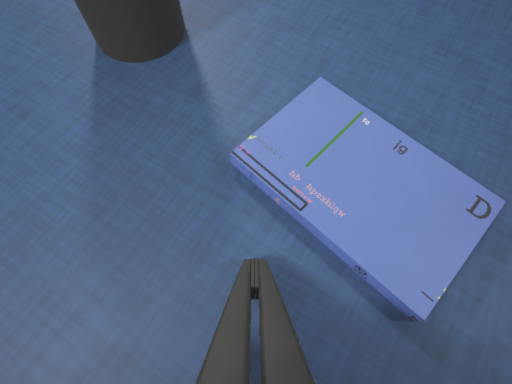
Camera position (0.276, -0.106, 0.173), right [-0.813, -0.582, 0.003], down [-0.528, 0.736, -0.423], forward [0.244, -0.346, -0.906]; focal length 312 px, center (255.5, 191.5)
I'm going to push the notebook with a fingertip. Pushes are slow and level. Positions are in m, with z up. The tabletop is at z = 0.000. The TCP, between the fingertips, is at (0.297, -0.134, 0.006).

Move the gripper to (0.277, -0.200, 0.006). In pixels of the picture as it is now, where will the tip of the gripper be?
(347, 192)

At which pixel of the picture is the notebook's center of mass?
(359, 181)

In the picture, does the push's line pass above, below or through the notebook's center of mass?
Through it

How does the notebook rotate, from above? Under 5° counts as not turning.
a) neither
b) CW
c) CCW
a
